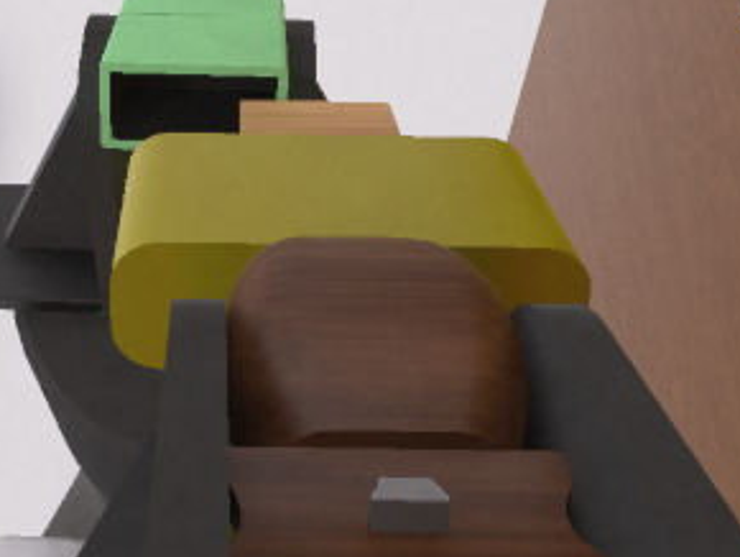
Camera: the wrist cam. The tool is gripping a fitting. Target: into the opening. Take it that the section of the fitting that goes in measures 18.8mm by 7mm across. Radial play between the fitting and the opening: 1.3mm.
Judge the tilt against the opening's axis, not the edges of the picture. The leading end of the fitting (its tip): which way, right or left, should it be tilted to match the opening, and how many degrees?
Right, 2°

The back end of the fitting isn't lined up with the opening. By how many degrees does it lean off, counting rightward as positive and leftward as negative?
+2°

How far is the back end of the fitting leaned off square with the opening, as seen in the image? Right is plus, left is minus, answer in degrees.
2°

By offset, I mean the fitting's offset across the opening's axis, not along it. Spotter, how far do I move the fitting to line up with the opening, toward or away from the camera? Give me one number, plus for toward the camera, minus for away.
+2 mm

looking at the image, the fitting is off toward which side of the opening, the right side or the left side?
the right side
